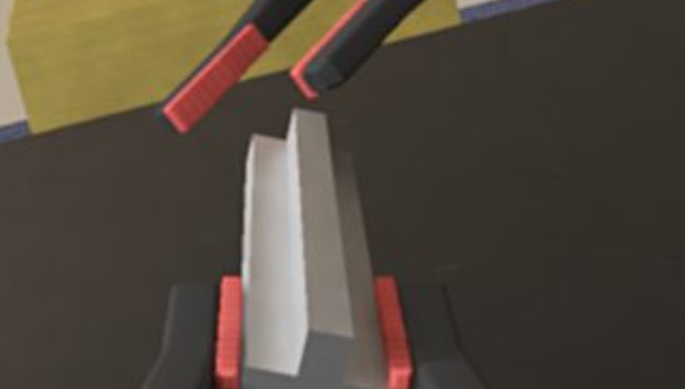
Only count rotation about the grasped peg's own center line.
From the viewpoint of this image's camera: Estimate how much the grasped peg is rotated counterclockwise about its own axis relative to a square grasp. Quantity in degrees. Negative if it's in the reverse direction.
-12
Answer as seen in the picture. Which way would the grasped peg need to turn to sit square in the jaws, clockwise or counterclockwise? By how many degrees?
Counterclockwise, 12°
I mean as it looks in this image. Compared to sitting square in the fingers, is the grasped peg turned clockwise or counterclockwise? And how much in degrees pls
Clockwise, 12°
